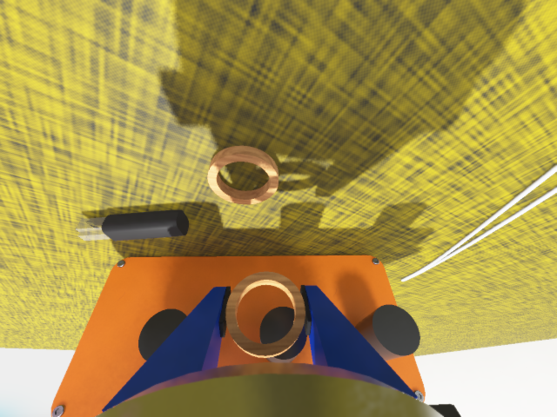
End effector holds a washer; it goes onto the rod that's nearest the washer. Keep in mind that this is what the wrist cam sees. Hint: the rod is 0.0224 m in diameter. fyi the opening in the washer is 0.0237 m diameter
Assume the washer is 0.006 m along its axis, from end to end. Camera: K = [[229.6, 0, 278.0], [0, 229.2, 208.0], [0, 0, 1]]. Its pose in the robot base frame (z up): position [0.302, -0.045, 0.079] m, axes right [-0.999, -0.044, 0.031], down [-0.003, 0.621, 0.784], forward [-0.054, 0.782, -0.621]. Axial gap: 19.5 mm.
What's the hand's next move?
Shift the washer 8 mm right and 3 mm toward the bottom of the picture. Then slide it straight on.
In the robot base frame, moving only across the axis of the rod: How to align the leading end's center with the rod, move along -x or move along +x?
-x
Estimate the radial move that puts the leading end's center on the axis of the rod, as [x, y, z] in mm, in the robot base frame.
[-8.3, 0.0, 3.4]
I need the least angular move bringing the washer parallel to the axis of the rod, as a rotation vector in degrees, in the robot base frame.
[0, 0, 0]
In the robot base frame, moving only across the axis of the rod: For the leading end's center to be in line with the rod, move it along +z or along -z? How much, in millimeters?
+z, 3 mm
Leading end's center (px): [265, 313]
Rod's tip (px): [283, 331]
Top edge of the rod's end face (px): [283, 306]
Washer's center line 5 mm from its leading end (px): [265, 309]
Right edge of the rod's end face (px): [307, 331]
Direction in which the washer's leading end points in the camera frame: [-0.04, 0.62, 0.78]
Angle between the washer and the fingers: 63 degrees
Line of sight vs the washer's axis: 14 degrees
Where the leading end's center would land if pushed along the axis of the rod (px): [265, 323]
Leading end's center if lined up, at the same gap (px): [286, 321]
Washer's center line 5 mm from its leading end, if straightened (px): [265, 309]
